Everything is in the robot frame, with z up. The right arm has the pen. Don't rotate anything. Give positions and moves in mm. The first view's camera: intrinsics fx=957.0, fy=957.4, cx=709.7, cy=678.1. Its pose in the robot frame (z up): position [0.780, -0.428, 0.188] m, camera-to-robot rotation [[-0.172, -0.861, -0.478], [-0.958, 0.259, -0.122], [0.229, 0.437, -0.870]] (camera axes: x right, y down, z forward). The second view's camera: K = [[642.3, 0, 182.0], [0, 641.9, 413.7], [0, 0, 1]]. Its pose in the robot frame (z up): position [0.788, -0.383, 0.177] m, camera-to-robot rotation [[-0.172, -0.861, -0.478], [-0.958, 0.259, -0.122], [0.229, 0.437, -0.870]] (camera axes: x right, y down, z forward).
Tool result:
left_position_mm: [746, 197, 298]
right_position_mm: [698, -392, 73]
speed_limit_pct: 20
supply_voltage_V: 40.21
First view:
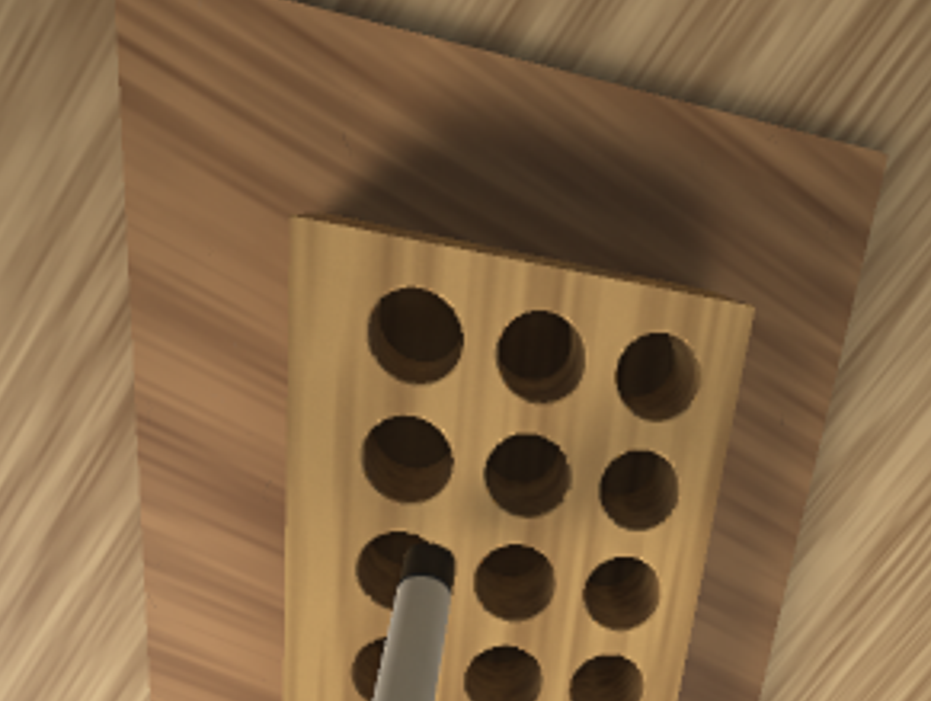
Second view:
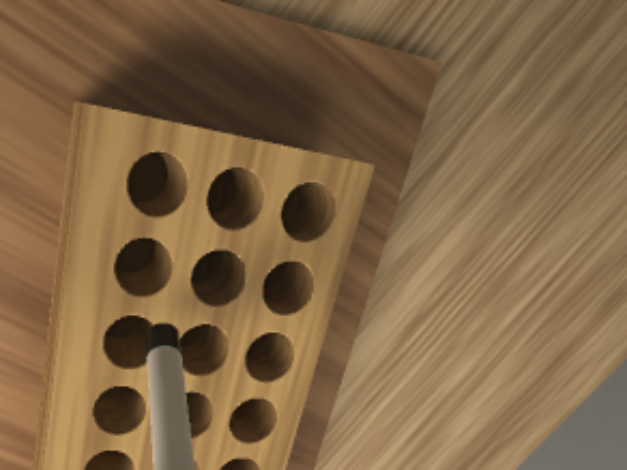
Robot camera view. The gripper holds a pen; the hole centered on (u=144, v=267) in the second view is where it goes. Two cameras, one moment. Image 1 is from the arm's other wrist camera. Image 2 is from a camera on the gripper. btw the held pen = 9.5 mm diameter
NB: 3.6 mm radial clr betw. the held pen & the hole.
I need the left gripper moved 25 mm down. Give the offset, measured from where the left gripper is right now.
[0, 0, -25]
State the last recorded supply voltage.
40.21 V
